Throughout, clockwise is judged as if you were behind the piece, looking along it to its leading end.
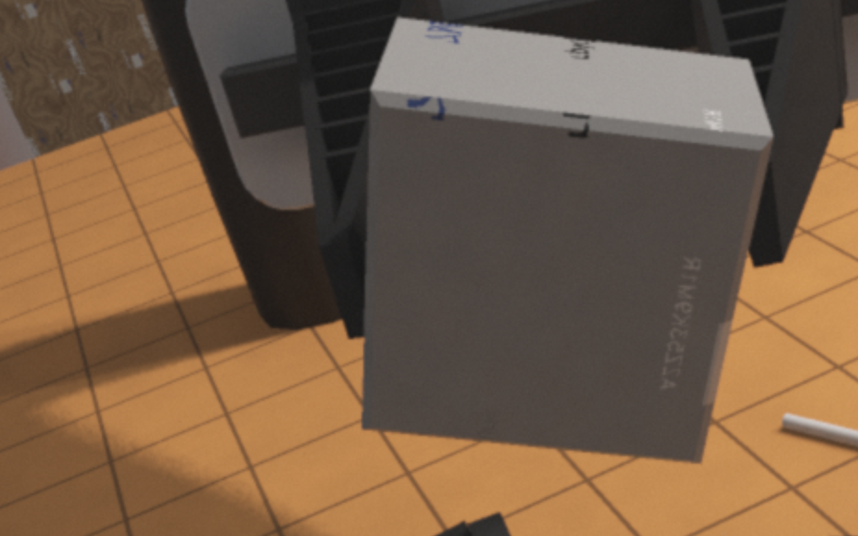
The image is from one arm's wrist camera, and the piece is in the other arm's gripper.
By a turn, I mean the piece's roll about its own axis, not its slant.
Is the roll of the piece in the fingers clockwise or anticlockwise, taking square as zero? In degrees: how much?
18° anticlockwise
